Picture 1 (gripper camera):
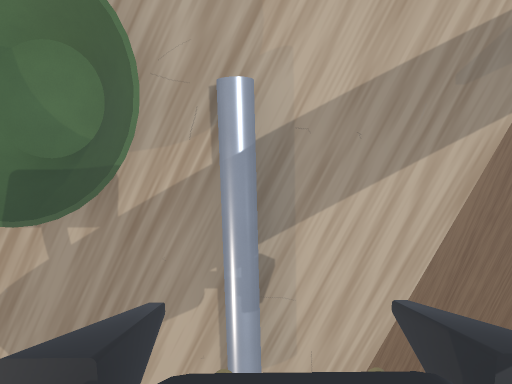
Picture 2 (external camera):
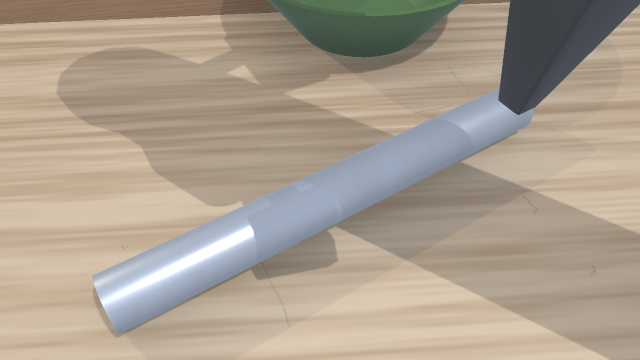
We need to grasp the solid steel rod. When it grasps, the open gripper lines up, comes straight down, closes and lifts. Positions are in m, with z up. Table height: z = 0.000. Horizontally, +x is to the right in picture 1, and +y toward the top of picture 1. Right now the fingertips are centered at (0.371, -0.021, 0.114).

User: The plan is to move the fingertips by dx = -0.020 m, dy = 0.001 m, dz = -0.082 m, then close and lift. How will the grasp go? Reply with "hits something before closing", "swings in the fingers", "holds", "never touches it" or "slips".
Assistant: never touches it

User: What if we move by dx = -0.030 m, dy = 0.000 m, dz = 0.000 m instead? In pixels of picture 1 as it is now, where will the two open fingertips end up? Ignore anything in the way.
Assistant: (93, 308) and (321, 306)

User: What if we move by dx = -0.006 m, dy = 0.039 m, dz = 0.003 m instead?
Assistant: (145, 218) and (386, 216)
